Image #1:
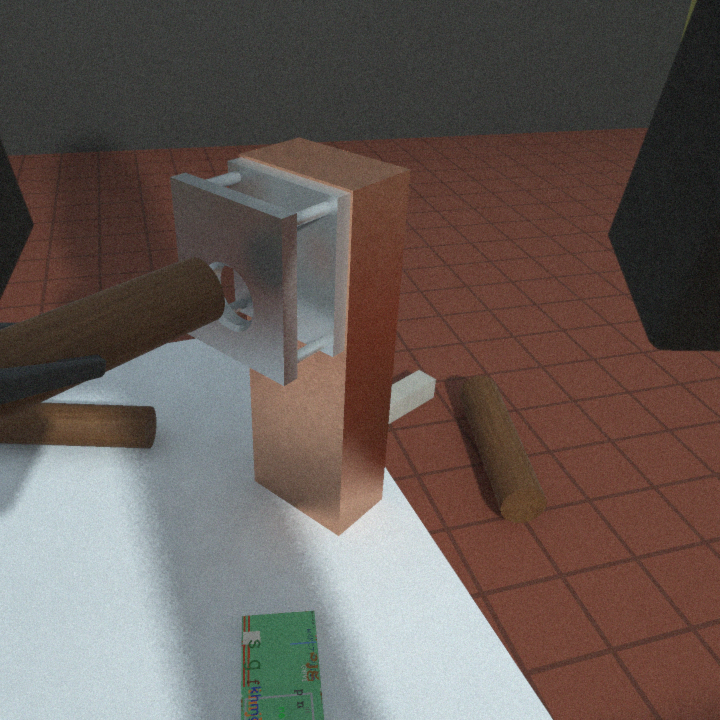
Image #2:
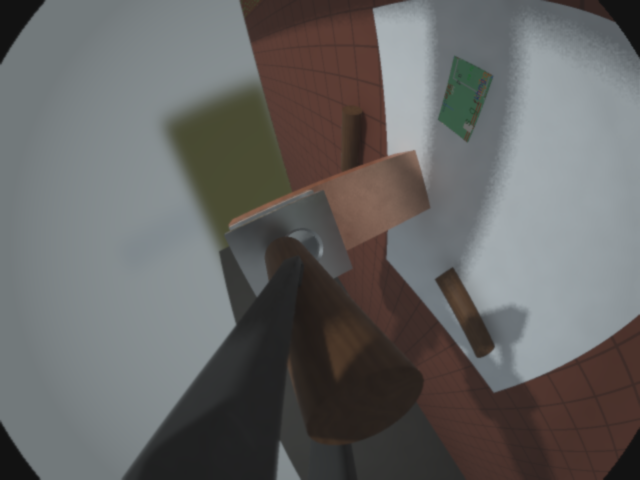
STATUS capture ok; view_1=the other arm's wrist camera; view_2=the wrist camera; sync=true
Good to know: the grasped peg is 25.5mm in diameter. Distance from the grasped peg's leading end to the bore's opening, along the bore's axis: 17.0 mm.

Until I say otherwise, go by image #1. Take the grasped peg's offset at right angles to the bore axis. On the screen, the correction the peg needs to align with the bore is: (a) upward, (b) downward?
(b) downward

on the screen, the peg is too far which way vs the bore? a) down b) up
b

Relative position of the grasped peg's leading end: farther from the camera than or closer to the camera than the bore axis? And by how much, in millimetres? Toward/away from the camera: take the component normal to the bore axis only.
Closer, 11 mm

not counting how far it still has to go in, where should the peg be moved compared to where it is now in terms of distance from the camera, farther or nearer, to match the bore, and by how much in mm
farther, 11 mm

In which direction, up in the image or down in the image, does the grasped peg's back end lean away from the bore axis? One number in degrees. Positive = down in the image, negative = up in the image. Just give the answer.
0

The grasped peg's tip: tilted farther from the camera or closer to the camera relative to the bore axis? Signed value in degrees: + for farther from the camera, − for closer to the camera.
0
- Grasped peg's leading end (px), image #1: (202, 289)
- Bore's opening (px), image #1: (227, 297)
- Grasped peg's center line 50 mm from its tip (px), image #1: (85, 339)
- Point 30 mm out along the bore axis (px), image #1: (168, 324)
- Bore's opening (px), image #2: (301, 250)
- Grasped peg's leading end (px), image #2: (285, 257)
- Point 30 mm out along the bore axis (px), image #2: (312, 263)
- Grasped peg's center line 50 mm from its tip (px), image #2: (303, 293)
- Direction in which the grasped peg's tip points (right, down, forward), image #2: [-0.29, -0.23, 0.93]
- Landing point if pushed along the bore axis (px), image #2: (282, 250)
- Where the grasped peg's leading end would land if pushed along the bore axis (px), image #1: (235, 275)
